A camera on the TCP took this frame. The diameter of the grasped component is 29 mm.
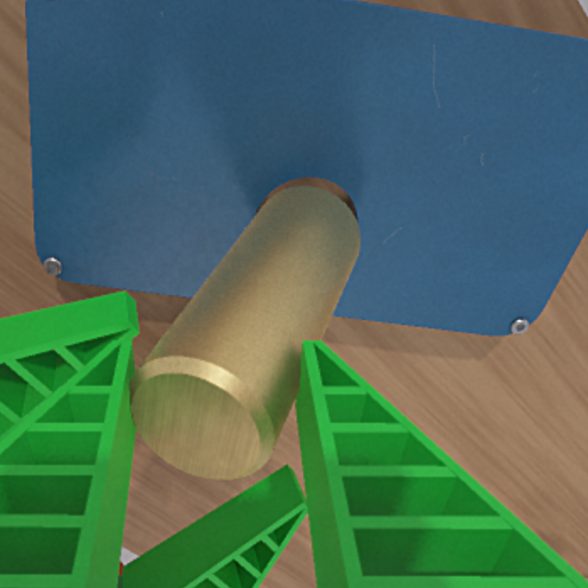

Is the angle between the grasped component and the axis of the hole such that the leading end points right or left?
right
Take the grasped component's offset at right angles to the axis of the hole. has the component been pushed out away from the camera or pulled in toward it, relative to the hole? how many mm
pulled in toward the camera, 2.3 mm
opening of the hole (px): (304, 229)
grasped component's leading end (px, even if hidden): (308, 235)
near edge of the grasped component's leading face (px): (298, 191)
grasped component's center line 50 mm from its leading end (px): (248, 336)
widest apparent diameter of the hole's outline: 108 px
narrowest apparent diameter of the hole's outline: 97 px
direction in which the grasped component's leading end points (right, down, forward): [0.37, -0.61, 0.70]
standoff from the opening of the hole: 9.2 mm
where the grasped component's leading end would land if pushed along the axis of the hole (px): (304, 221)
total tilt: 21°
